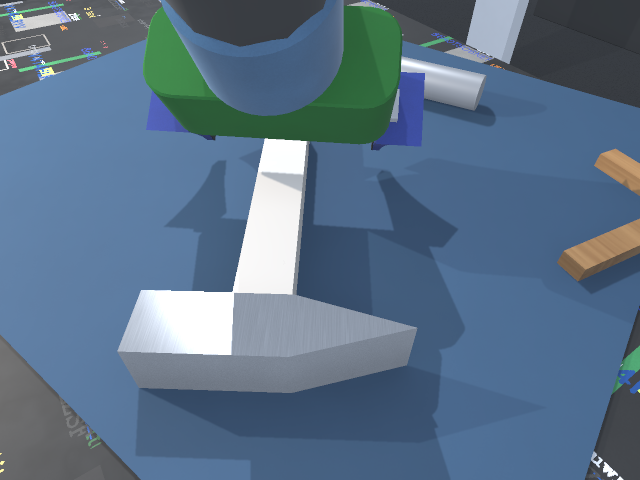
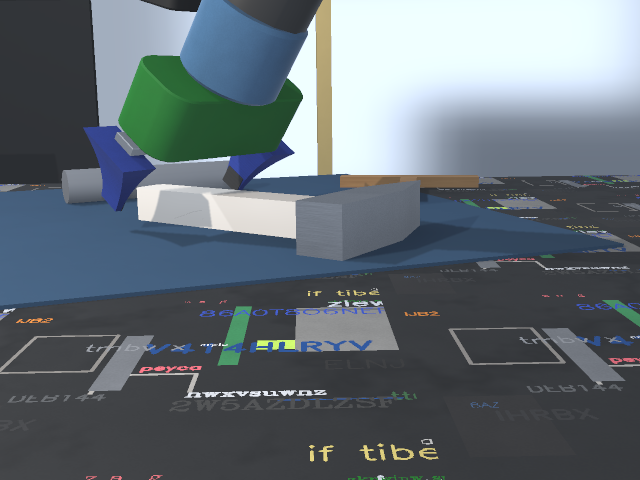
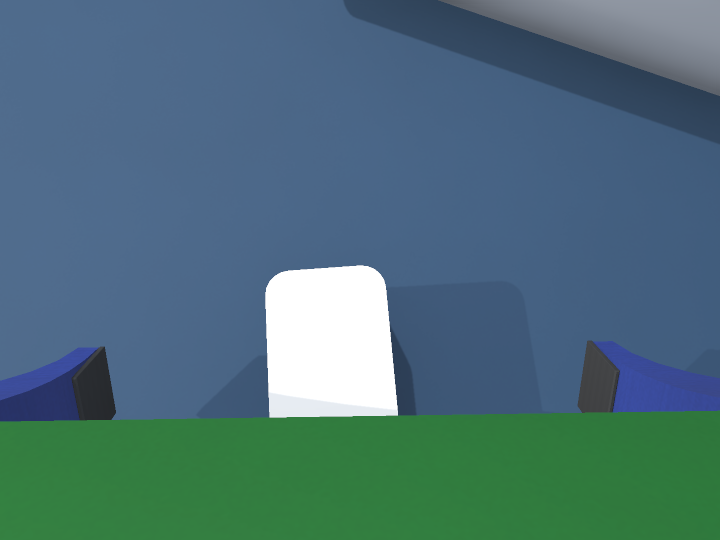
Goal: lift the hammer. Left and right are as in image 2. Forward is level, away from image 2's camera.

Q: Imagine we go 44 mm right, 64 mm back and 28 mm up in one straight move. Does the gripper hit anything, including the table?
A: No
